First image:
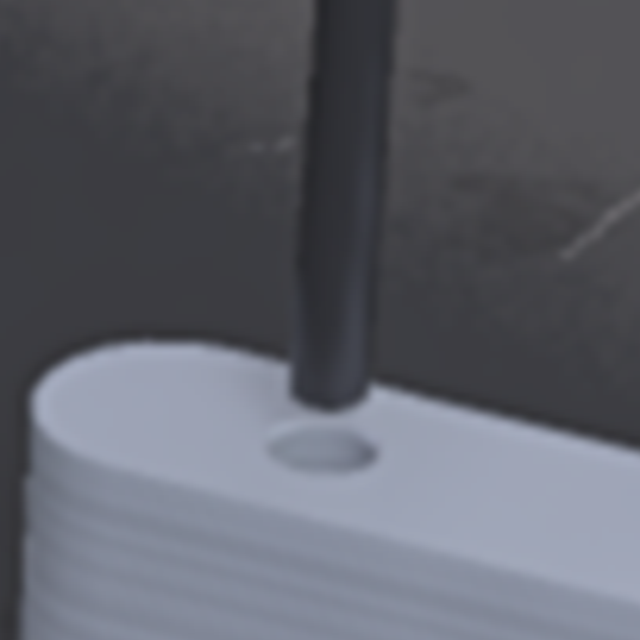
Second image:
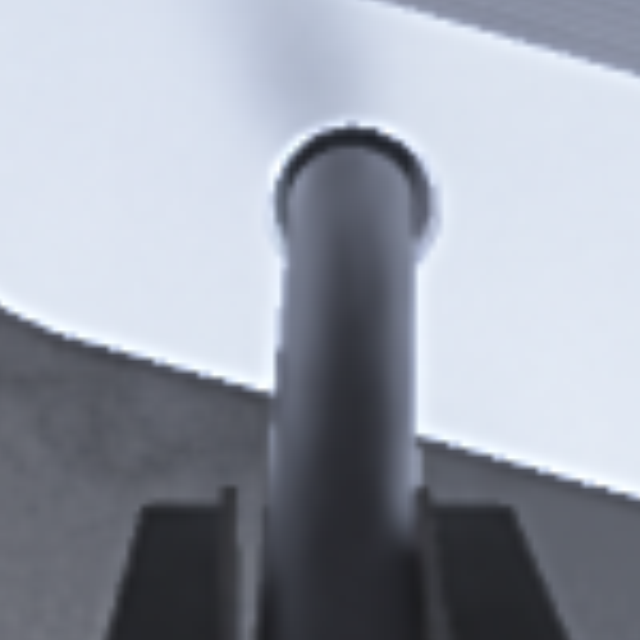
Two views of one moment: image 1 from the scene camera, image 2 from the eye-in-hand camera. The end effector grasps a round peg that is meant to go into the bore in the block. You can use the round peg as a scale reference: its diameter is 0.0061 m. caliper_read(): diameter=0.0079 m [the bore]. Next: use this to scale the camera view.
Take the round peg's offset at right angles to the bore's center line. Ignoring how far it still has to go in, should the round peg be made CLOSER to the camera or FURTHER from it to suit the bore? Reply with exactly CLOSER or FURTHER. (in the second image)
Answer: FURTHER
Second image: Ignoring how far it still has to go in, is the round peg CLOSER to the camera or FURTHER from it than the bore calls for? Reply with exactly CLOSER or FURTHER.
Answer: CLOSER
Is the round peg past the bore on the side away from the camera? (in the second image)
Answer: No
